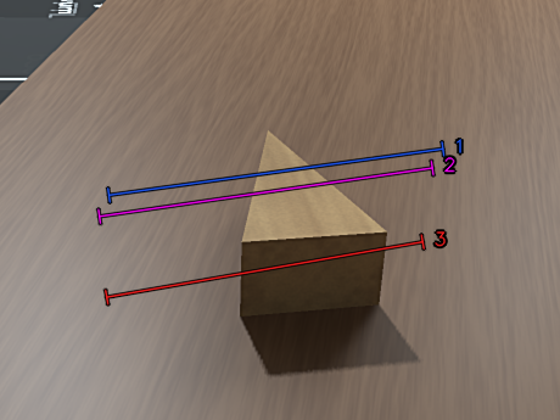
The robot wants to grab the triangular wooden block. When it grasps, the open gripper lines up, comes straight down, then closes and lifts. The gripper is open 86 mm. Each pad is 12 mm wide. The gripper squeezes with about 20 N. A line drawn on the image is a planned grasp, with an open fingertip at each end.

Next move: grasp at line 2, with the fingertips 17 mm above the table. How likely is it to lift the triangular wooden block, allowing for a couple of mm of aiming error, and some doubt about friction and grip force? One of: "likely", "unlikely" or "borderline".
likely
